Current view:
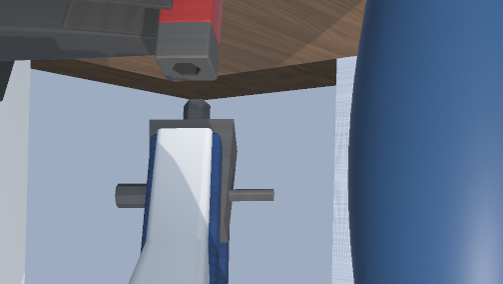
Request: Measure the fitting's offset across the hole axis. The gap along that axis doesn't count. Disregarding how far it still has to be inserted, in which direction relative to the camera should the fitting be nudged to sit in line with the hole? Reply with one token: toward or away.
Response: away
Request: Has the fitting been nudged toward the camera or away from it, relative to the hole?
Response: Toward it
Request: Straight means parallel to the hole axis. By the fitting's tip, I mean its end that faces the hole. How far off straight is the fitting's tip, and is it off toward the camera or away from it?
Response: 9°, away from the camera
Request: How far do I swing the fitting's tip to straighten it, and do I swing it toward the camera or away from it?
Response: 9°, toward the camera
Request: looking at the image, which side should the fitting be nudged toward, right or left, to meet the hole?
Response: left
